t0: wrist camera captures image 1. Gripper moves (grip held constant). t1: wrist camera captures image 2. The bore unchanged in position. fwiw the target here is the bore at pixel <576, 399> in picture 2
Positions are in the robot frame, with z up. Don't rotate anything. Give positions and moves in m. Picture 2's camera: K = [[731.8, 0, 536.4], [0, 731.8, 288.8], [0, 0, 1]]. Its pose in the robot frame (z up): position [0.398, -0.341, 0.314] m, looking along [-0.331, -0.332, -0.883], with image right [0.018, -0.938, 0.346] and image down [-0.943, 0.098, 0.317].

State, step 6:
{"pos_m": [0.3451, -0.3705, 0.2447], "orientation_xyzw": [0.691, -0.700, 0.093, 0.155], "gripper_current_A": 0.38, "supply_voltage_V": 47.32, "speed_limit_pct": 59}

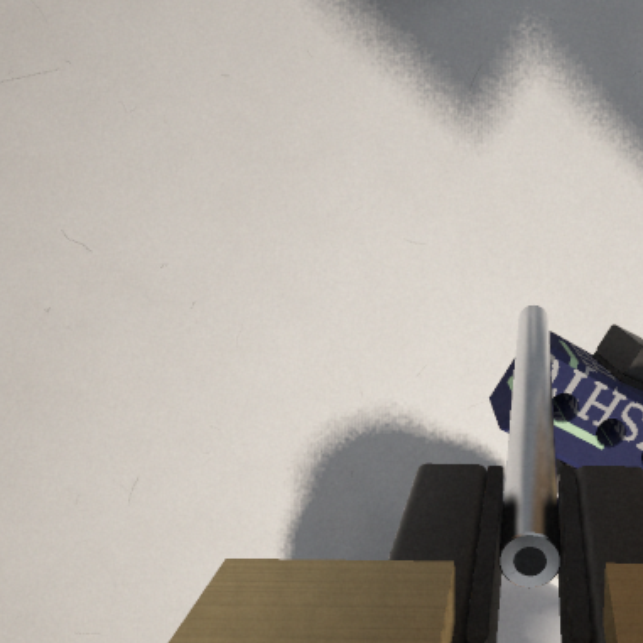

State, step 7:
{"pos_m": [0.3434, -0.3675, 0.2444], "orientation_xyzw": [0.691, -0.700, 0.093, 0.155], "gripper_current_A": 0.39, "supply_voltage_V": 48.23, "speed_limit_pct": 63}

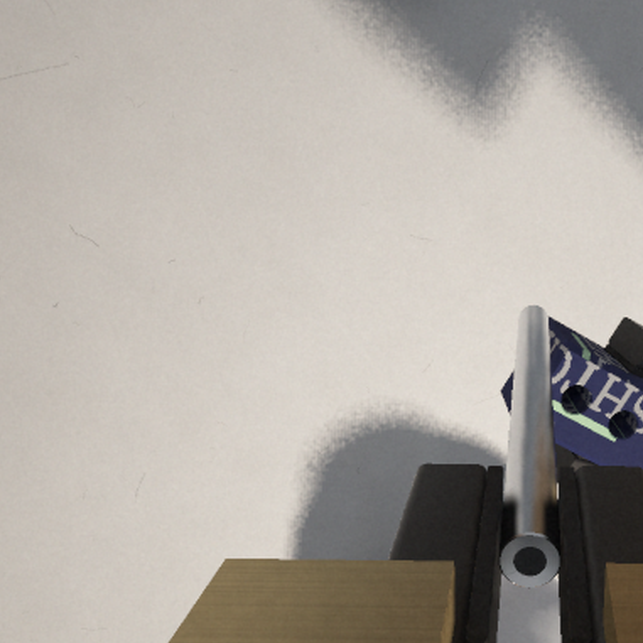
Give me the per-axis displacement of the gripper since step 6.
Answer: [-0.0017, 0.0030, -0.0003]

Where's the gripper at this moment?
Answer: [0.3434, -0.3675, 0.2444]
